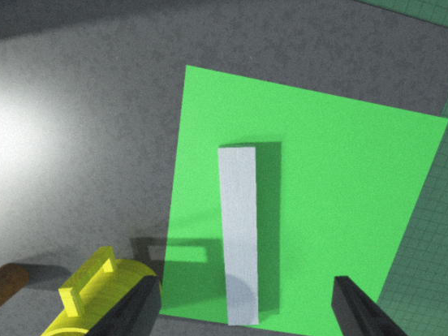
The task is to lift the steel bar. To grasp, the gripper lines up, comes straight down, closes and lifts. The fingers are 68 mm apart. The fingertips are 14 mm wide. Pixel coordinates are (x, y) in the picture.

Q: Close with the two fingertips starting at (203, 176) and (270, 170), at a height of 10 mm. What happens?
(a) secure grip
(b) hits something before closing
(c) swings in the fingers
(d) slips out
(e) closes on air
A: c
